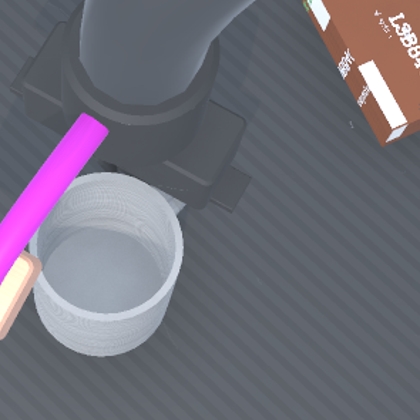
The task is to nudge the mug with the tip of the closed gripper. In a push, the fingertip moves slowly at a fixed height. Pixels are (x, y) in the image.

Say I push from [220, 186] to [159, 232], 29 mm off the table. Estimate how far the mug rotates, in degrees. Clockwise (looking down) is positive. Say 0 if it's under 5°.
0
